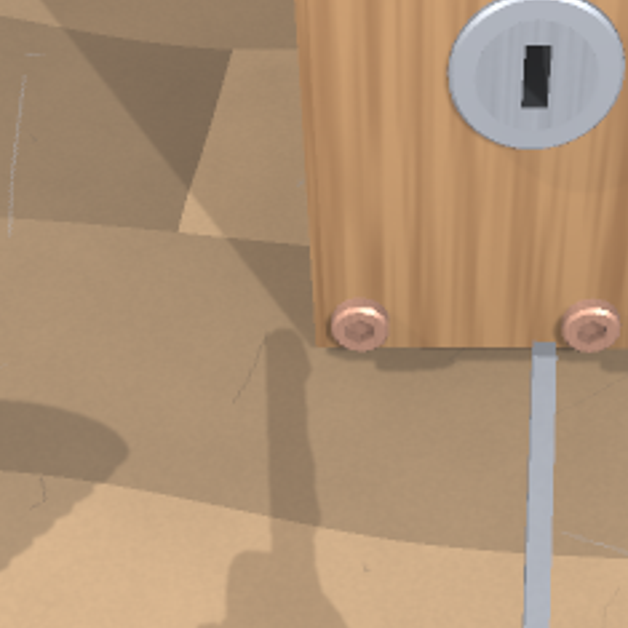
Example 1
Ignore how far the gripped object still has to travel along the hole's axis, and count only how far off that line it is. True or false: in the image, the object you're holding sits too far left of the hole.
True
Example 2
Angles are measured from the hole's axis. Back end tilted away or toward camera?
away
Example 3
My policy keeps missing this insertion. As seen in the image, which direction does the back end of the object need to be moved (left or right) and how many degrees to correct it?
Right, 4.4 degrees
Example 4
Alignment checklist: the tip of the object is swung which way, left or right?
right
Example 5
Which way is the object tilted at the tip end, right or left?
Right
